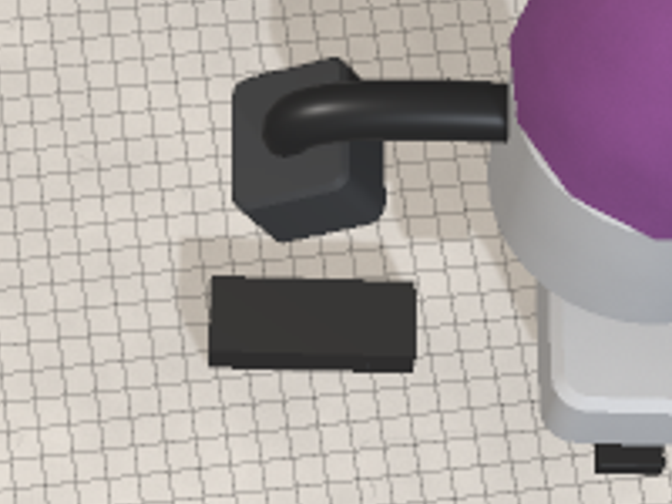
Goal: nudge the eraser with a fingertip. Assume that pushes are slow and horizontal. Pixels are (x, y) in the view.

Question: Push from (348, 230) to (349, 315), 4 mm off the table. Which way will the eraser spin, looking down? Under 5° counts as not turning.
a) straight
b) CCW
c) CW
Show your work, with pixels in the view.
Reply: In the view, it goes mostly down.
The center of mass is at (311, 324).
The push's line passes right of the center of mass.
Pushing down, right of the center of mass, turns it clockwise.
Answer: c
